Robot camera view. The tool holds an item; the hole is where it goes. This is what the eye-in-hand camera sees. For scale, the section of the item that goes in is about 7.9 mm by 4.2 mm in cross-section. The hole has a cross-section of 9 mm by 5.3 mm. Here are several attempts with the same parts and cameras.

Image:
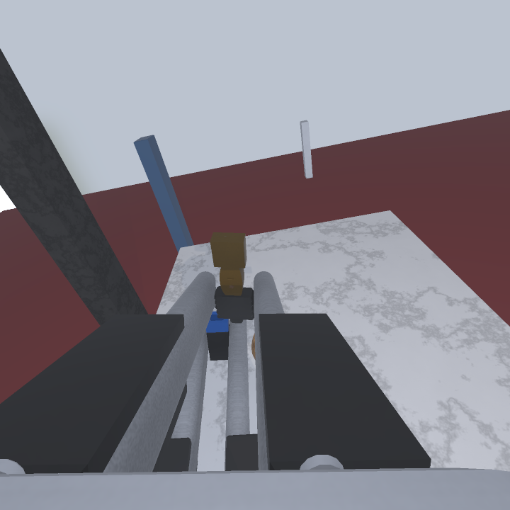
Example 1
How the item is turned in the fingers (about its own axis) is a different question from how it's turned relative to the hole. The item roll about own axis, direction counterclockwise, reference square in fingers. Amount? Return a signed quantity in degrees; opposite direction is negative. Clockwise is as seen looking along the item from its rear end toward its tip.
-5.9
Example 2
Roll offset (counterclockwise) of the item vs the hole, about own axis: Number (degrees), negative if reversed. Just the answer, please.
-8.1
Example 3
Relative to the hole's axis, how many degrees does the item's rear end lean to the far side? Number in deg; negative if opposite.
-6.5
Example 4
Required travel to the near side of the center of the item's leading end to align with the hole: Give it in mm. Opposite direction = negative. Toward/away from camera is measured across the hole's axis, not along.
-5.5
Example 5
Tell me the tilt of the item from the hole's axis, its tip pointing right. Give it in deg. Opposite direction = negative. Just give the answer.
+2.2

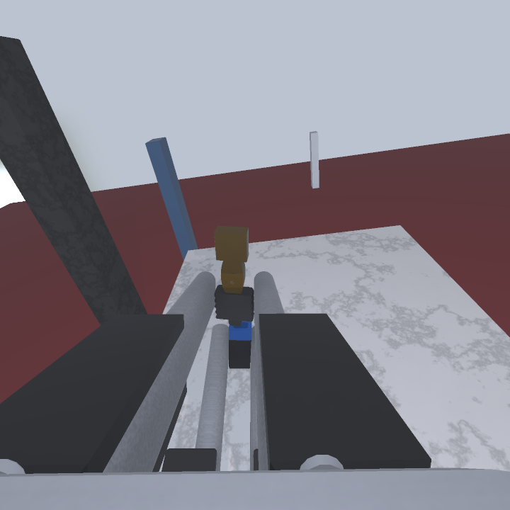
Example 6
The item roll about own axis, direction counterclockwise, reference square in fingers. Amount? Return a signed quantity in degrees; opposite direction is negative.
-7.6
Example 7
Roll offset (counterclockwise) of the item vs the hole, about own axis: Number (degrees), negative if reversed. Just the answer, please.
-7.6
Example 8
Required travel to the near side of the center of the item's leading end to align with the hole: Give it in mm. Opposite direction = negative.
-2.4
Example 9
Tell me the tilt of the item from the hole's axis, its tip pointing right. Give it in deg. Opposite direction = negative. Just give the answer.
+2.1

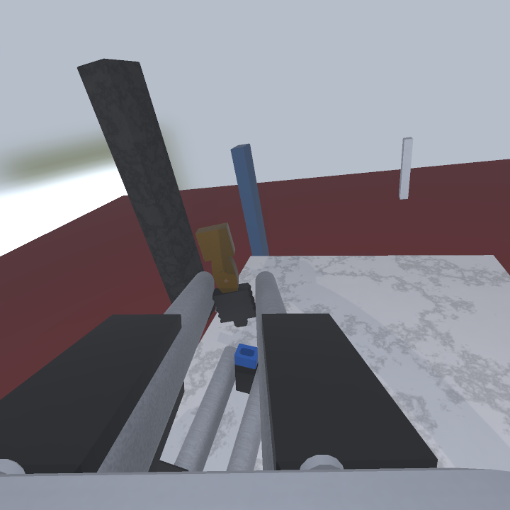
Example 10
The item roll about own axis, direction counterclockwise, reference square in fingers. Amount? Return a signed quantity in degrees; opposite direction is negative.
-1.8
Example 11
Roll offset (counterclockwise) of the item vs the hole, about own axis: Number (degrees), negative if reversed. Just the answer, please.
+15.0
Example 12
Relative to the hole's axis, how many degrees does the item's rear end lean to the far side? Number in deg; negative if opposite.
+5.3
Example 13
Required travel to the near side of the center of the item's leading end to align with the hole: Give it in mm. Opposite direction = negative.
+1.6
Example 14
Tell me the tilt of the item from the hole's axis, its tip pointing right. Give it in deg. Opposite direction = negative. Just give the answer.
+12.8

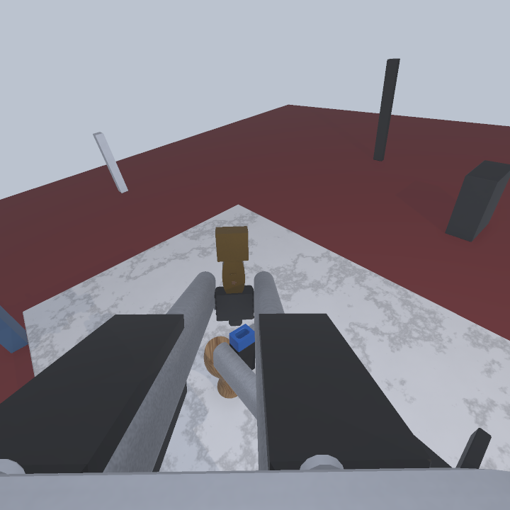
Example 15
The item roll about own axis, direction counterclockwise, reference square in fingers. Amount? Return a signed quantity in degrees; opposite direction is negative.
+4.4
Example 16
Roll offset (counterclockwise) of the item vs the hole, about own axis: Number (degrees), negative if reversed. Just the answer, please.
-35.6
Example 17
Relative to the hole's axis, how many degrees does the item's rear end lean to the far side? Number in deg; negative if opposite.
0.0
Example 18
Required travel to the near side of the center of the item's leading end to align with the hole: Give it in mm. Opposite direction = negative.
-3.8
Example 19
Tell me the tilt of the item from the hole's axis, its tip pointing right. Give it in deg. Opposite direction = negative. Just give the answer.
0.0

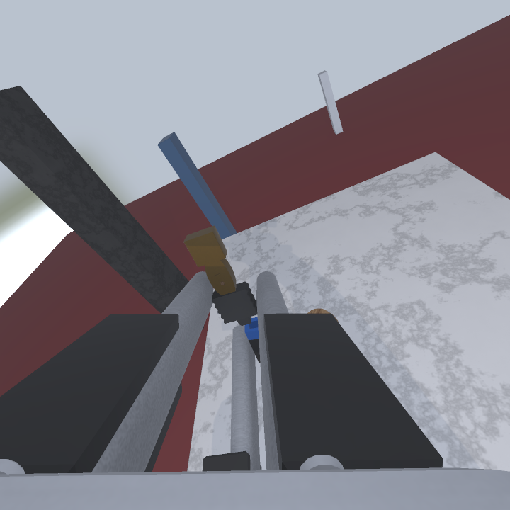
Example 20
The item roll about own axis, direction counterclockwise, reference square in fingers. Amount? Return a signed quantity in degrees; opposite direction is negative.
-1.8
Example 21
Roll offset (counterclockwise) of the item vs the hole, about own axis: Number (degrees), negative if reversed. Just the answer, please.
0.0
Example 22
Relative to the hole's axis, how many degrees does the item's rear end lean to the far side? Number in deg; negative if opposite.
+9.2
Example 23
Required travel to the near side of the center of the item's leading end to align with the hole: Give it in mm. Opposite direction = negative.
-3.1
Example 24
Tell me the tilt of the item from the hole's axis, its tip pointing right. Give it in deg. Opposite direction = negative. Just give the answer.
+3.2

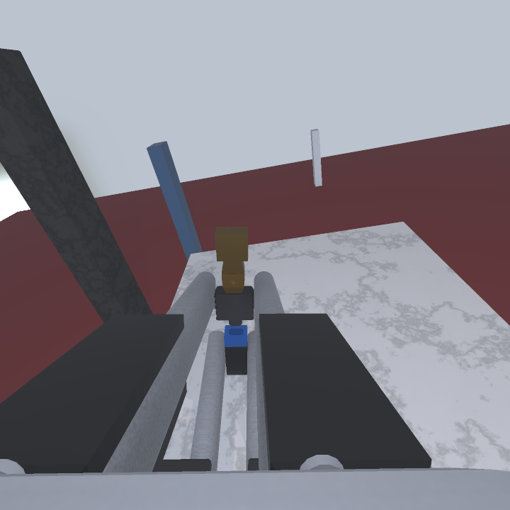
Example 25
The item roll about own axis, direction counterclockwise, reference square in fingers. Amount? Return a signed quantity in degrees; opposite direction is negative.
0.0
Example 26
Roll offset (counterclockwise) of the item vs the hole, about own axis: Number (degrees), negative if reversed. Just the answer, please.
0.0
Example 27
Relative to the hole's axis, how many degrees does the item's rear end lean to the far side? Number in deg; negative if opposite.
0.0
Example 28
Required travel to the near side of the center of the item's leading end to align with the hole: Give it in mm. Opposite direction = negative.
0.0
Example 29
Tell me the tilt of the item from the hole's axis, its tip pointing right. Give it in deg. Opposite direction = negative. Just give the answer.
0.0

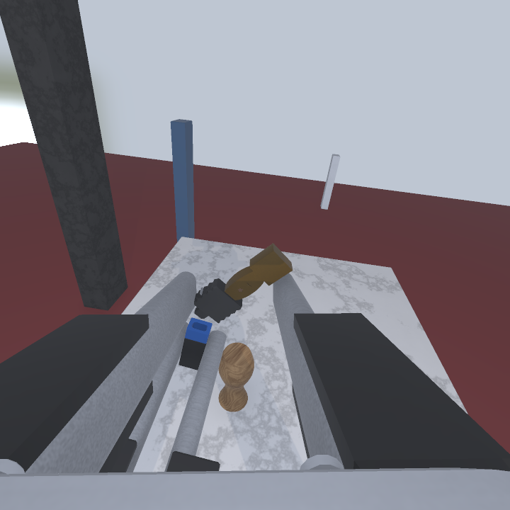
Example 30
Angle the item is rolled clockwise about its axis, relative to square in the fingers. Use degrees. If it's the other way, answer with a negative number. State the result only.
+1.4
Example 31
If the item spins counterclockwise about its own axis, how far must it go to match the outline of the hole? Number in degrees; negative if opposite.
-6.9
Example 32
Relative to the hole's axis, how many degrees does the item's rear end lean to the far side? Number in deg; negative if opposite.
-0.9
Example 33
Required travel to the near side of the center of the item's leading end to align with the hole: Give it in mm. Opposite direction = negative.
-2.9
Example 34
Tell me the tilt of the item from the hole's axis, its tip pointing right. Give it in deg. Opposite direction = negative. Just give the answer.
-33.5

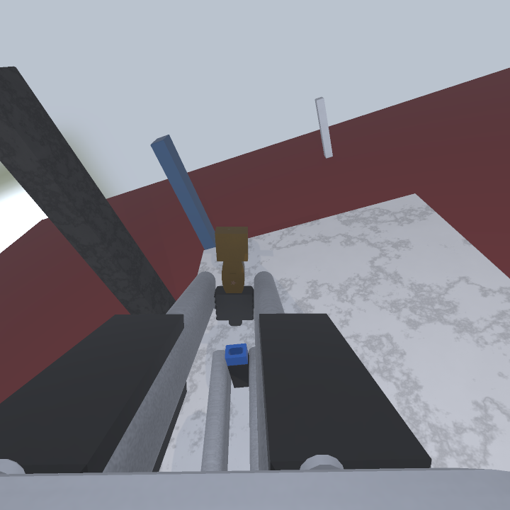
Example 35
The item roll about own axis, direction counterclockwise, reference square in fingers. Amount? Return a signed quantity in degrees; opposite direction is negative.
0.0
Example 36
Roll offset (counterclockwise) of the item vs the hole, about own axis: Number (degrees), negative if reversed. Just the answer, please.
0.0
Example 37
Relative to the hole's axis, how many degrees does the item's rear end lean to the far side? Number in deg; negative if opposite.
+2.1
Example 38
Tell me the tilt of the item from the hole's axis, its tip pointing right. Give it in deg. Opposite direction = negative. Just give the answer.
-8.3
